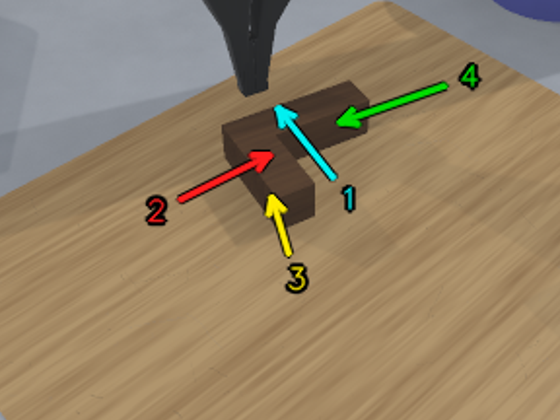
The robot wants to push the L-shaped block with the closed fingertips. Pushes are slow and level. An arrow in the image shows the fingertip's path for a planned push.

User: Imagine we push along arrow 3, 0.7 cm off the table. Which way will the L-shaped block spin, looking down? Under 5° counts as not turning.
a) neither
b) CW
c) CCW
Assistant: b
